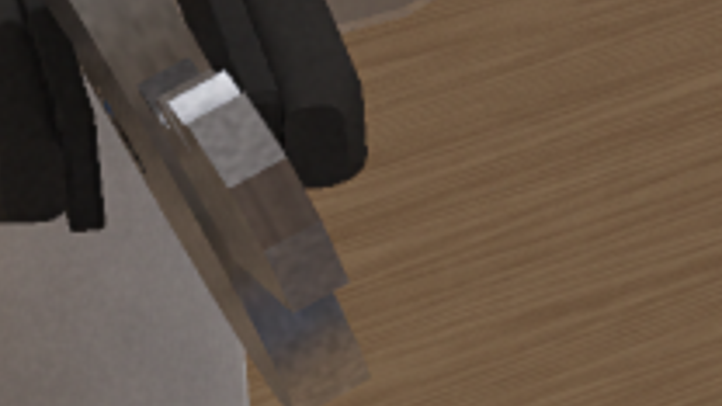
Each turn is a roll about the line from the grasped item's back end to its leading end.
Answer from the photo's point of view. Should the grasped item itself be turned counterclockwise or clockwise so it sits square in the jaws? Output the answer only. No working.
clockwise
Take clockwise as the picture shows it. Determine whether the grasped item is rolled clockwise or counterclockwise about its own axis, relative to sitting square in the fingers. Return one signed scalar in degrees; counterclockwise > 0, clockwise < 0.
22.1
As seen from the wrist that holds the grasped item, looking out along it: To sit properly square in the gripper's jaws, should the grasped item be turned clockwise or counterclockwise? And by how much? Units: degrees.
22.1° counterclockwise
